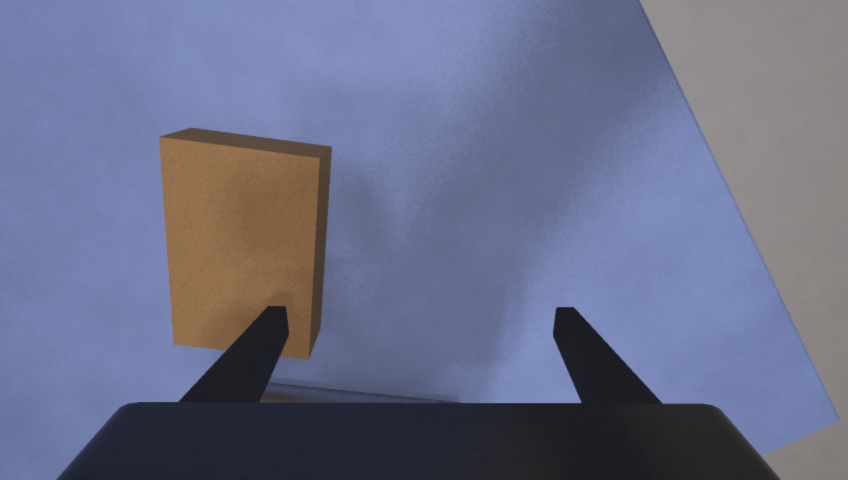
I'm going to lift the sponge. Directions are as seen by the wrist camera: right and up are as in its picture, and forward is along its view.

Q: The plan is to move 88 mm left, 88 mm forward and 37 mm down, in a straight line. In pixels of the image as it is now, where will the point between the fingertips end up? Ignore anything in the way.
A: [267, 359]

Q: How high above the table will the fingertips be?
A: -3 mm

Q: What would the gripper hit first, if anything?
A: The sponge

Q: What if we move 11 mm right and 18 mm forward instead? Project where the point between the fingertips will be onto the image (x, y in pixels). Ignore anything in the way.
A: [447, 312]

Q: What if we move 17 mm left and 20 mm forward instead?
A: [381, 311]

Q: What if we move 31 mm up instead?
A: [421, 238]

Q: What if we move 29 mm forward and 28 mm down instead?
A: [421, 371]

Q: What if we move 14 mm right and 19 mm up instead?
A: [458, 268]

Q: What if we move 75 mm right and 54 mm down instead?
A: [622, 465]

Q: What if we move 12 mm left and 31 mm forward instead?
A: [393, 308]

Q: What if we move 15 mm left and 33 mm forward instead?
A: [389, 307]
